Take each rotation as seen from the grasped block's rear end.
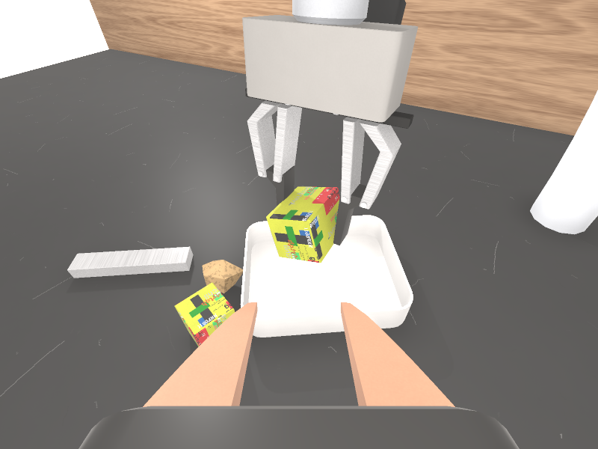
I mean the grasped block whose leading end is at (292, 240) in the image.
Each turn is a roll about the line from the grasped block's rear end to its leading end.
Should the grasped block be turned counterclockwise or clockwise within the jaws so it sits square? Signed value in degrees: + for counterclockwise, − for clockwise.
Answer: 17
